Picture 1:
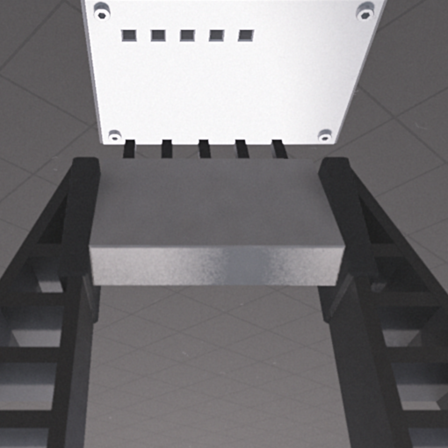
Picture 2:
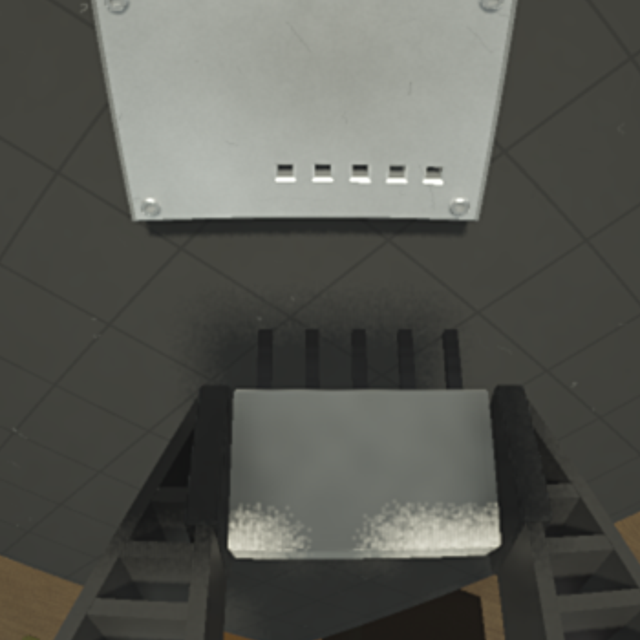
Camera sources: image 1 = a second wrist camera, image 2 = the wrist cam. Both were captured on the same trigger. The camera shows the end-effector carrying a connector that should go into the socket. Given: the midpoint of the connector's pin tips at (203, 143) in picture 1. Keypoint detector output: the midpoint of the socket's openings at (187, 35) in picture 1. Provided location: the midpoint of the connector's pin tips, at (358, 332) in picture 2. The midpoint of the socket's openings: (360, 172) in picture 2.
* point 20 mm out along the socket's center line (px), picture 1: (189, 86)
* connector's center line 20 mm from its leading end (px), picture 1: (208, 199)
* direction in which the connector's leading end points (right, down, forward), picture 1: [0.00, -0.55, 0.83]
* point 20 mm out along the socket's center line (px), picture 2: (365, 229)
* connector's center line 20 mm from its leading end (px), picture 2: (361, 443)
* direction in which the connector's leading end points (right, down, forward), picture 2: [0.00, -0.93, 0.38]
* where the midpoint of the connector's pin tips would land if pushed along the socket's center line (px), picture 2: (348, 190)
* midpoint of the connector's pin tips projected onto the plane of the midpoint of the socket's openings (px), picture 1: (196, 21)
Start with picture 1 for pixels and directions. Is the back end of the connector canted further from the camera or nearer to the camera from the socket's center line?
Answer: nearer
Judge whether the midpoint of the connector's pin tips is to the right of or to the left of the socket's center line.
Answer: right
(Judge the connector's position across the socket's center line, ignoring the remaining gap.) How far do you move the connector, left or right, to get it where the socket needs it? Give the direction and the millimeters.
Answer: 2.7 mm left
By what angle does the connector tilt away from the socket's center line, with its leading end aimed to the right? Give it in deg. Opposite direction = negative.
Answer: -1.2
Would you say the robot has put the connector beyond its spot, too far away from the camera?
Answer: No
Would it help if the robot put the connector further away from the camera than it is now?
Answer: Yes
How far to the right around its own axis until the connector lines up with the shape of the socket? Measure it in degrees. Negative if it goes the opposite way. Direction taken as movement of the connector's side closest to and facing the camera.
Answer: 0.0
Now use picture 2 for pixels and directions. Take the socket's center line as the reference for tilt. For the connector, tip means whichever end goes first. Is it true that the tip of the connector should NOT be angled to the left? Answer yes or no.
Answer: no
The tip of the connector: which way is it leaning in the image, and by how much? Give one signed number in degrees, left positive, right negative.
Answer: -1.9°
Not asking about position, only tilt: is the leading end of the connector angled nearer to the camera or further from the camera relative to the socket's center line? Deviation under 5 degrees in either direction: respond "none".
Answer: nearer
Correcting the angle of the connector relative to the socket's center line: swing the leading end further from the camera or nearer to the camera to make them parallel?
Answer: further
